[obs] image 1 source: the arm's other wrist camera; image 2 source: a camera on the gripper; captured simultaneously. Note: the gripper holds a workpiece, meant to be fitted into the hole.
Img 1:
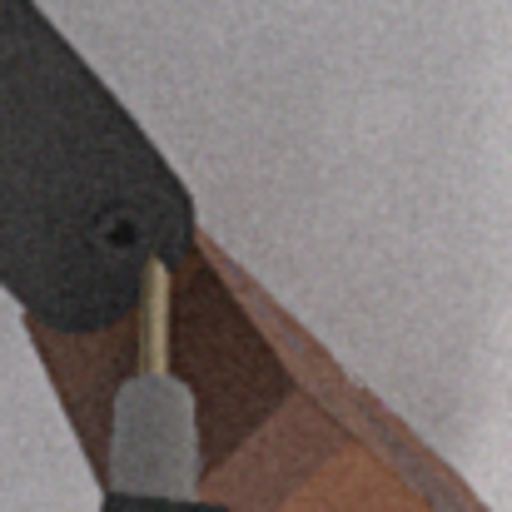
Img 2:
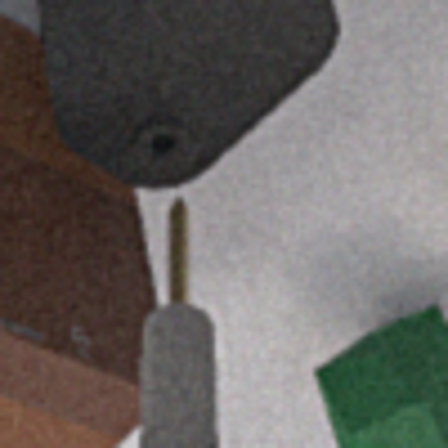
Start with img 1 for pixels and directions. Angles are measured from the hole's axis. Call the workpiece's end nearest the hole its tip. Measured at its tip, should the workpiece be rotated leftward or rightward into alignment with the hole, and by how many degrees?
Leftward, 15°
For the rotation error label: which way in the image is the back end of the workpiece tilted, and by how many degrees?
Left, 15°
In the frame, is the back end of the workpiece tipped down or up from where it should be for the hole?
down
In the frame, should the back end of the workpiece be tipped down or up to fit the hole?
up
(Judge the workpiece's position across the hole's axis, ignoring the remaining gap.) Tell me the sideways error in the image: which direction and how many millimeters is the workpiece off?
Right, 1.3 mm
